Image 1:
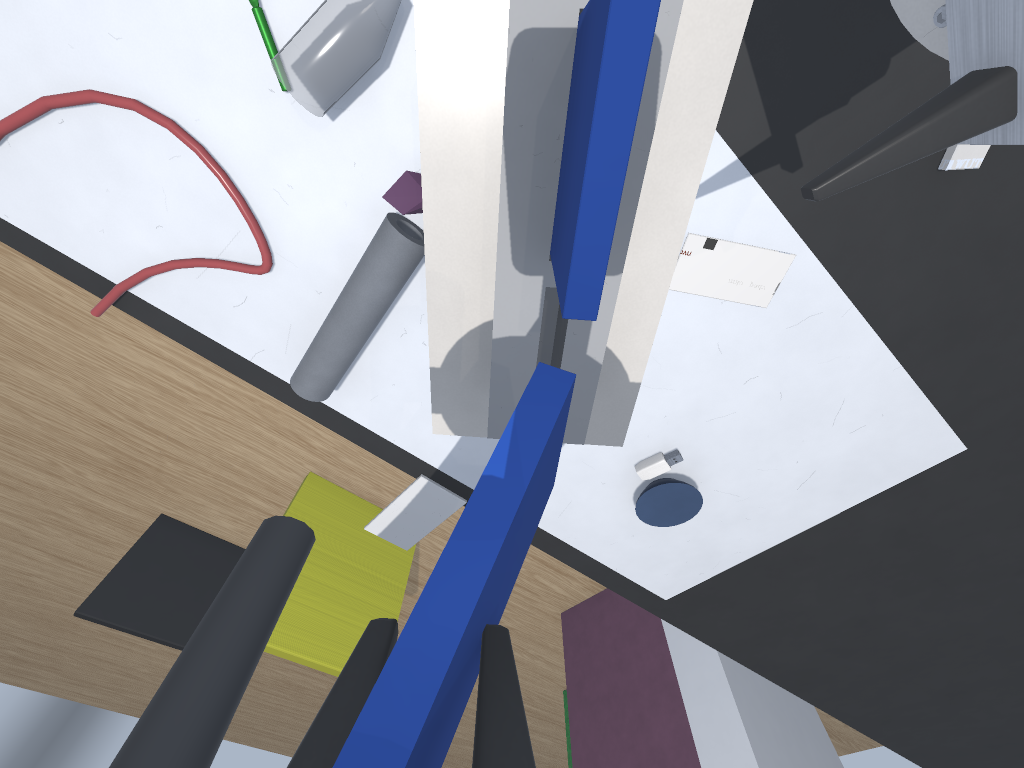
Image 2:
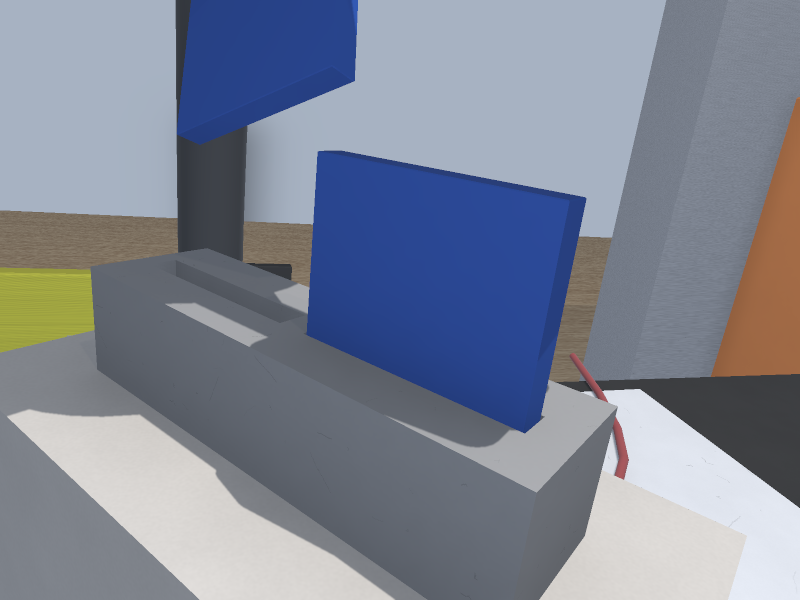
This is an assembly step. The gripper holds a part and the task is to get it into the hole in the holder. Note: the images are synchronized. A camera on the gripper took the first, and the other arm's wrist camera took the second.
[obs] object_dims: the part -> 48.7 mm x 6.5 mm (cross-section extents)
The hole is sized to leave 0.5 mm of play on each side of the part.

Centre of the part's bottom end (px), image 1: [548, 436]
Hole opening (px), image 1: [548, 366]
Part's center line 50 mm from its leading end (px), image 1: [428, 711]
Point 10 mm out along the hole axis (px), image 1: [550, 384]
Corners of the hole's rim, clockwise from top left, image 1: [545, 286], [573, 289], [550, 430], [528, 428]
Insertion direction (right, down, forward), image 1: [0.02, -0.55, 0.83]
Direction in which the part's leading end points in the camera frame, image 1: [0.40, -0.75, 0.52]
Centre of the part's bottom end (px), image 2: [257, 110]
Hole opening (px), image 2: [221, 287]
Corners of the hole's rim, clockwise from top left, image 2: [149, 264], [175, 259], [305, 315], [279, 323]
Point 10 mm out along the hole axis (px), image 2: [221, 247]
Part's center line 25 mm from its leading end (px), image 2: [265, 7]
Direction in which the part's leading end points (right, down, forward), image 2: [-0.02, 0.98, -0.21]
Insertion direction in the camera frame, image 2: [-0.10, 0.94, 0.32]
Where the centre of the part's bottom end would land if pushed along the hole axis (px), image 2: [252, 293]
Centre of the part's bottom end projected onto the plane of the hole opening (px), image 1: [540, 343]
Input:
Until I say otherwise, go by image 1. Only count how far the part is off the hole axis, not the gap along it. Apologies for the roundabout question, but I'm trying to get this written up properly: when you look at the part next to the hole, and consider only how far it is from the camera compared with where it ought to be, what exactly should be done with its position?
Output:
Move it farther from the camera
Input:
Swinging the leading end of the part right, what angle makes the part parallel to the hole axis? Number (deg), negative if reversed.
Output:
-25
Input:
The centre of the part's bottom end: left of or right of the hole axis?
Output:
Left
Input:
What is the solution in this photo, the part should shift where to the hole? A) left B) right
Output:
B
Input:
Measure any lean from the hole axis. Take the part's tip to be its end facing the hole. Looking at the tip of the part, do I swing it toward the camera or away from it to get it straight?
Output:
Away
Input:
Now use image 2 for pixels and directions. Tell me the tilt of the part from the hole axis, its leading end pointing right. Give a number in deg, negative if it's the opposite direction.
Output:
-3
